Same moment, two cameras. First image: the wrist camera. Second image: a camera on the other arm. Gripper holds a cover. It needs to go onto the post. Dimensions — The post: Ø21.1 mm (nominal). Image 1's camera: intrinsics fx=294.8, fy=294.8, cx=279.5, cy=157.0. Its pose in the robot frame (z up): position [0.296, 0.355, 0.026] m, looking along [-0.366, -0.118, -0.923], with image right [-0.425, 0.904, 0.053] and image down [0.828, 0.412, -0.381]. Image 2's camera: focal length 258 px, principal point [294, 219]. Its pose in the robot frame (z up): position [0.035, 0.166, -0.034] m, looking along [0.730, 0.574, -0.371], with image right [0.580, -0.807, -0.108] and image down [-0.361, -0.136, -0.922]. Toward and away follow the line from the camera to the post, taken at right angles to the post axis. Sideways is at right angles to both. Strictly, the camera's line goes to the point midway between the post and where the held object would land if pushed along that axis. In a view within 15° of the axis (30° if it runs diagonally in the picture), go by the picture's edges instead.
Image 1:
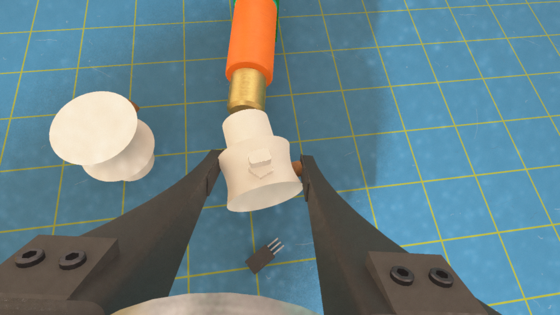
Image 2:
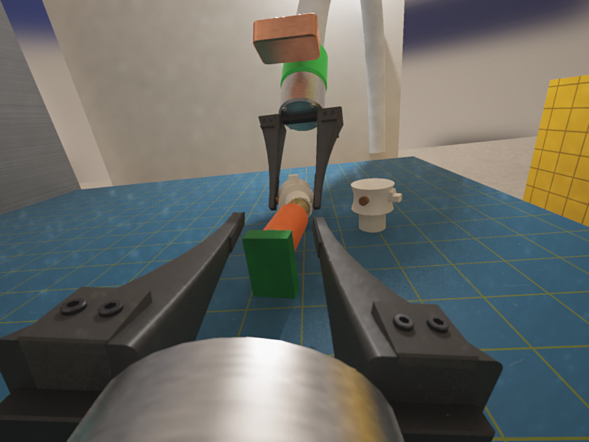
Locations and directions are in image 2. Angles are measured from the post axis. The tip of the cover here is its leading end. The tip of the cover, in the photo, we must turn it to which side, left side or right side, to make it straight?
left
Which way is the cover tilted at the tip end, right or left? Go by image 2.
Right
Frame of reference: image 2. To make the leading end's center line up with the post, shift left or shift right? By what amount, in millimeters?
1 mm left
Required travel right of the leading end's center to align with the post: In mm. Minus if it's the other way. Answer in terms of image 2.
-1
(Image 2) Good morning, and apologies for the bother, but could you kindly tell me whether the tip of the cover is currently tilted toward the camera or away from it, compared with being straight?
Toward
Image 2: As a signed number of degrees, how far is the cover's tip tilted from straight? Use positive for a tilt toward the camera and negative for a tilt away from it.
+9.1°
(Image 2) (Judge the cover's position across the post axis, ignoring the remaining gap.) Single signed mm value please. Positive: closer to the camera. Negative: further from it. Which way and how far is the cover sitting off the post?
-2
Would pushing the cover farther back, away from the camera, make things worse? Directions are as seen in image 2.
Yes
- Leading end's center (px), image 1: [245, 122]
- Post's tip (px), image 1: [245, 113]
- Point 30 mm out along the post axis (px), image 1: [240, 163]
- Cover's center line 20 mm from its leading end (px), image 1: [253, 153]
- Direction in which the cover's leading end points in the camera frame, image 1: [-0.27, -0.88, 0.38]
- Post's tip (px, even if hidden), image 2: [298, 208]
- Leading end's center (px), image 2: [299, 209]
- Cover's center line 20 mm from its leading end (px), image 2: [297, 202]
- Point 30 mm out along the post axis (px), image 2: [304, 198]
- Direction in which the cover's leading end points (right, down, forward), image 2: [0.10, 0.39, -0.91]
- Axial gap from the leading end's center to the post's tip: 4 mm
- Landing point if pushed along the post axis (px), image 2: [298, 210]
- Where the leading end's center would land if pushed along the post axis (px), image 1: [245, 116]
